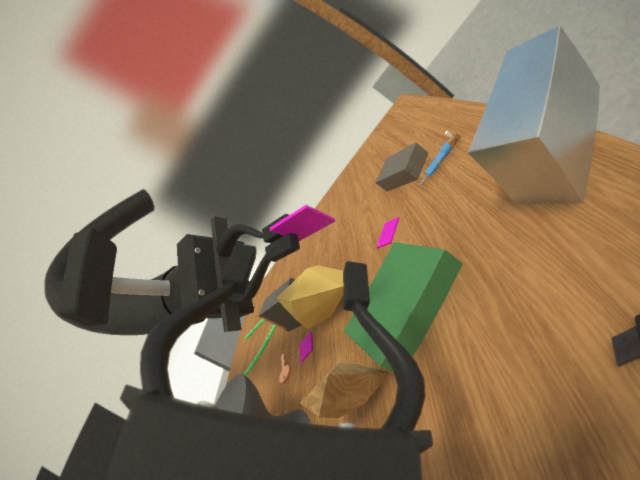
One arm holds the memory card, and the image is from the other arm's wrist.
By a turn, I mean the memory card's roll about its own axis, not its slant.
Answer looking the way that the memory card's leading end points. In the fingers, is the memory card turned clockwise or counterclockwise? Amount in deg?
counterclockwise, 10°

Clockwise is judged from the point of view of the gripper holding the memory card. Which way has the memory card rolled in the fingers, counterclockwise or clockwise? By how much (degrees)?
counterclockwise, 10°

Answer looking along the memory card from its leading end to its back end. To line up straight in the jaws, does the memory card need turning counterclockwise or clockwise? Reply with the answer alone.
counterclockwise

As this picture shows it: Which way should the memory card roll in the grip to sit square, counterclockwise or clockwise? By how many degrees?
counterclockwise, 10°
